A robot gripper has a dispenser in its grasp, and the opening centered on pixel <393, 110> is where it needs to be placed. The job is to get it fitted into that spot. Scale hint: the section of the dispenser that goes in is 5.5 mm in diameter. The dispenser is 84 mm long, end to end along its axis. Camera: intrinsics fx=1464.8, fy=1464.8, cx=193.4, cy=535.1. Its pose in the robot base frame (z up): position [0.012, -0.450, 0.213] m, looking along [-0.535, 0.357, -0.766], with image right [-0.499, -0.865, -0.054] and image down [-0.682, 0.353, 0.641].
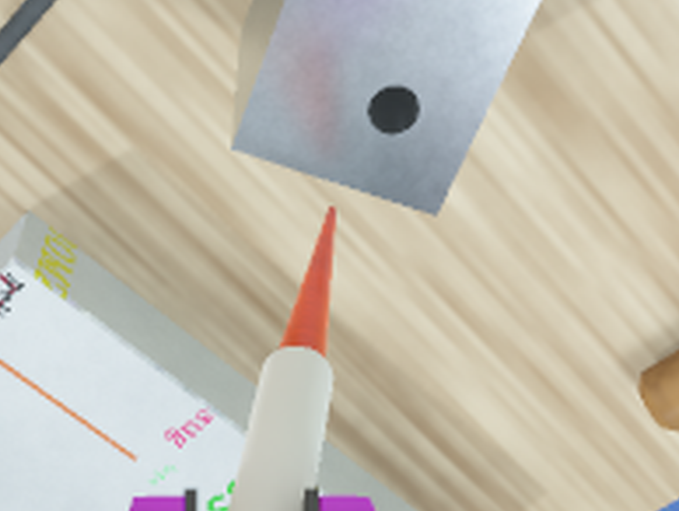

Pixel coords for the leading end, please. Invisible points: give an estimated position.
[332, 210]
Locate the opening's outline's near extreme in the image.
[392, 85]
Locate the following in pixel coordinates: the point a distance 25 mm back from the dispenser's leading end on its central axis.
[310, 314]
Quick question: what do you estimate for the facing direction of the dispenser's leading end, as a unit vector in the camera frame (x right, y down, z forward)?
[0.17, -0.63, 0.76]
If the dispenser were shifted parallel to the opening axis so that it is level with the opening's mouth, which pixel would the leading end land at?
[331, 183]
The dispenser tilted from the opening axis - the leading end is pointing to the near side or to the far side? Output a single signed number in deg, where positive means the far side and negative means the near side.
1
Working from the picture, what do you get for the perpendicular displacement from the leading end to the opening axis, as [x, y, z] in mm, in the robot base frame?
[5.1, -11.2, 0.0]
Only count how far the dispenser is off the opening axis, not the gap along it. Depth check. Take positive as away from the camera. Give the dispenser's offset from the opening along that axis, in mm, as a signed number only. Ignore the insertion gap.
+9
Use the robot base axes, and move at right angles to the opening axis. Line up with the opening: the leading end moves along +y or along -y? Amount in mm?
11 mm -y
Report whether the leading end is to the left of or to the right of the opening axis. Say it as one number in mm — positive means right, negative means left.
-9
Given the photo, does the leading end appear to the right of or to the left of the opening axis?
left
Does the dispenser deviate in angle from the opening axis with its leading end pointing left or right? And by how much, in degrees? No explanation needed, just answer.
6 degrees right
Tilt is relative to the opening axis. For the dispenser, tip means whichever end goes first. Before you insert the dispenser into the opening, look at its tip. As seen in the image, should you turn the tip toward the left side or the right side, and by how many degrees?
The left side, 6 degrees
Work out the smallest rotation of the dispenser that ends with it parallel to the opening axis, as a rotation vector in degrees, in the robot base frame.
[6, -3, 0]
